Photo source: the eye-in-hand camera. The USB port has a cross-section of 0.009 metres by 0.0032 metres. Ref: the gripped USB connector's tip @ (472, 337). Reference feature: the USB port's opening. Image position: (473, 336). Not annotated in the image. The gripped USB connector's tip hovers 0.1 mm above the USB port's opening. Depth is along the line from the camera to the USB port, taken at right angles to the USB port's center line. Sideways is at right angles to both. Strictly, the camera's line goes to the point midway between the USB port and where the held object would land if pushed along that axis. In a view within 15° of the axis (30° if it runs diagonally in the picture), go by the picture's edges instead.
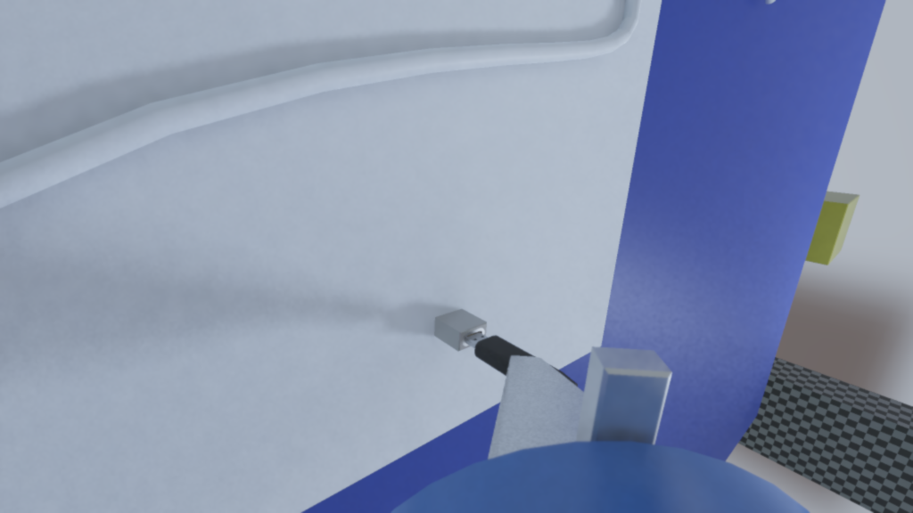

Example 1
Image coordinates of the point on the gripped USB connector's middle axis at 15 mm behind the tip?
(502, 355)
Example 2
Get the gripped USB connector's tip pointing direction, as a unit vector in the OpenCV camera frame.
[-0.65, -0.26, 0.72]
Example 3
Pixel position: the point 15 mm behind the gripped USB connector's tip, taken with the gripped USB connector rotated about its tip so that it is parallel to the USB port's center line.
(502, 355)
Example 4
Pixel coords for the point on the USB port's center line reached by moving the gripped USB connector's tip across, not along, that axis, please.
(473, 337)
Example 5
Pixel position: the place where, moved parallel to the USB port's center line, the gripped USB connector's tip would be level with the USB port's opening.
(472, 337)
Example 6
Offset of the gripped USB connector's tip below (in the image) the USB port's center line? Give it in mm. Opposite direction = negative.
0
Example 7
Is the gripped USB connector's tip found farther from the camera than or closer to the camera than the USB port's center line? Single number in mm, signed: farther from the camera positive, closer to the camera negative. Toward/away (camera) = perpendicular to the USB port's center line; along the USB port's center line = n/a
-1
